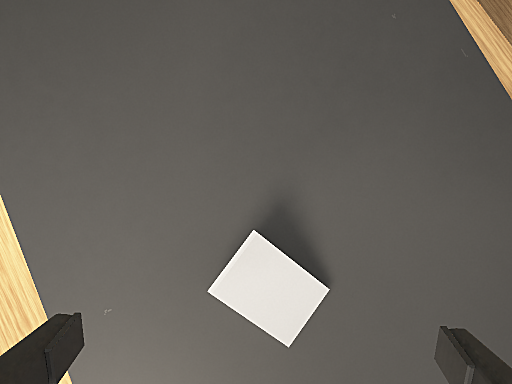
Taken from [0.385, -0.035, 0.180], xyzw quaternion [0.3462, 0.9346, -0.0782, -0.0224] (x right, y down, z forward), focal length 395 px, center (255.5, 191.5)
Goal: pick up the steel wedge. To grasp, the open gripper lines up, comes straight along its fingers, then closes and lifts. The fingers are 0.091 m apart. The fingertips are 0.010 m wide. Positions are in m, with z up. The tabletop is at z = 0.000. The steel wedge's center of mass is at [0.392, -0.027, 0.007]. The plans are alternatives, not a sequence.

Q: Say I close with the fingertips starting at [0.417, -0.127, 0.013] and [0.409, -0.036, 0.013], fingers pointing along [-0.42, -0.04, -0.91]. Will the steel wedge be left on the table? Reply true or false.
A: true

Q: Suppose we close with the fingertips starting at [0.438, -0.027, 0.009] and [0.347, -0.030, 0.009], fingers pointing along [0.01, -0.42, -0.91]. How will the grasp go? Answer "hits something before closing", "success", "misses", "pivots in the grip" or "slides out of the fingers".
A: success

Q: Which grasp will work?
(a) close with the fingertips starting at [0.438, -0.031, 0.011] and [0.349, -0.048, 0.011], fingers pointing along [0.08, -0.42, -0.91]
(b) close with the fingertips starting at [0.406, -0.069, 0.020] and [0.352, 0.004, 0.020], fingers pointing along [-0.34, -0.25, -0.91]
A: (a)

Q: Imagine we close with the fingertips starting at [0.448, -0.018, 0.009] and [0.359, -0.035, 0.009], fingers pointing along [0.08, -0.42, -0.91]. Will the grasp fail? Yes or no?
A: No
